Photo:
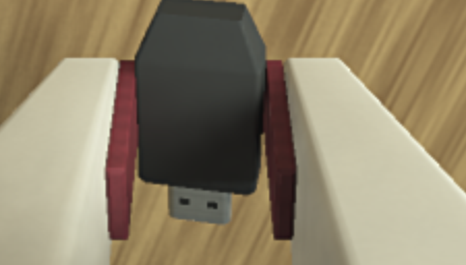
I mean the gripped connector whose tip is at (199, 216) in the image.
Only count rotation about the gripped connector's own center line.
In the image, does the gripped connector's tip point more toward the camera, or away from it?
away

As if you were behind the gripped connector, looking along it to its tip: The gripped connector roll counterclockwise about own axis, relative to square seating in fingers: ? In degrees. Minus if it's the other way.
-10.4
